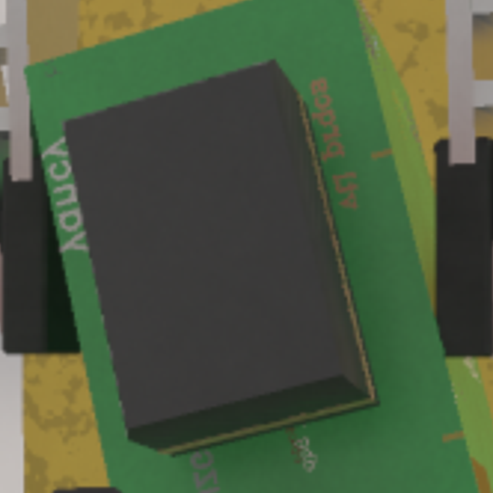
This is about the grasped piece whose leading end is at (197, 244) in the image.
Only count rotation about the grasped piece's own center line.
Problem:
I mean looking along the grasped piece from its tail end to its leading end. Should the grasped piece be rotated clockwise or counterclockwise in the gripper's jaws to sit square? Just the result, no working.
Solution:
counterclockwise

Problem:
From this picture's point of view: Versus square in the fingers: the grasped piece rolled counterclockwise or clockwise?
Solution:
counterclockwise

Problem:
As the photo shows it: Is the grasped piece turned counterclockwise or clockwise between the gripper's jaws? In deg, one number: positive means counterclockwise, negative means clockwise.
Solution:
16
